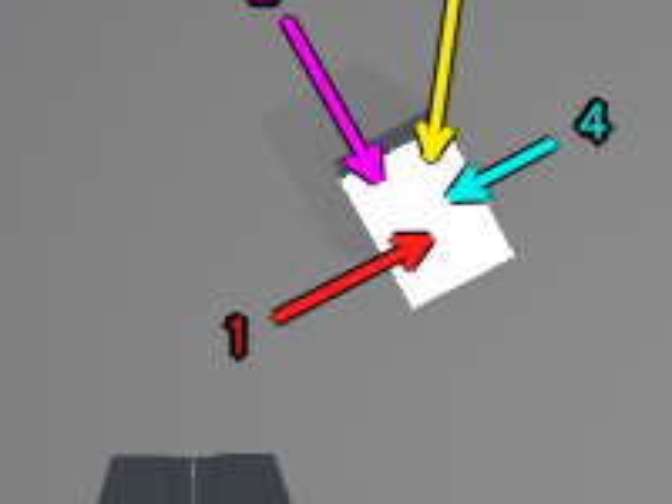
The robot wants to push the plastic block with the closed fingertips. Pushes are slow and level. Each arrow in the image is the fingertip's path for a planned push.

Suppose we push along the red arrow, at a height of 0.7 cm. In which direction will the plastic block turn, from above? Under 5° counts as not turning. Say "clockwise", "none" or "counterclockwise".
counterclockwise

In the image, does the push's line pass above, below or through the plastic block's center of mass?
Below it

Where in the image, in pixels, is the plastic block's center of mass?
[423, 207]

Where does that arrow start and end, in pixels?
From [277, 317] to [426, 239]
